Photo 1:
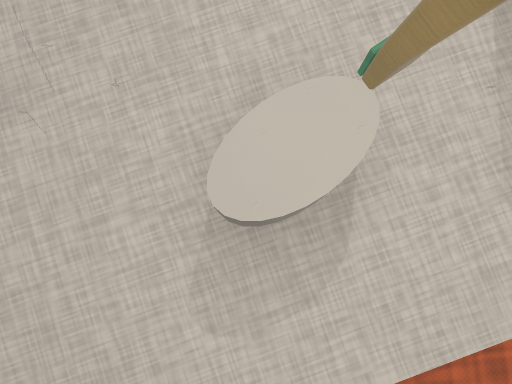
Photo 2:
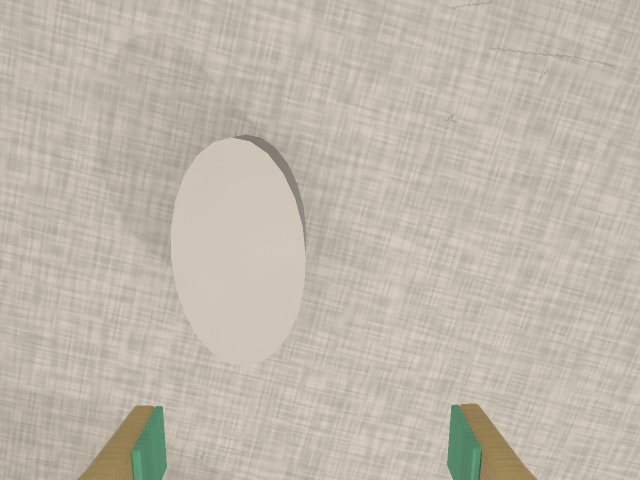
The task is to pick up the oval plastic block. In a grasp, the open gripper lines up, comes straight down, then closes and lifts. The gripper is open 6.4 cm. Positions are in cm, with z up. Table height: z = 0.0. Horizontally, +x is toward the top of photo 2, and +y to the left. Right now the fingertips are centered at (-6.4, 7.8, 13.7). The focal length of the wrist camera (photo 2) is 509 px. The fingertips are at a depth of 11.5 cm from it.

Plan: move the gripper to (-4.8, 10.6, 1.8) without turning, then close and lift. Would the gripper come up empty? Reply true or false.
false
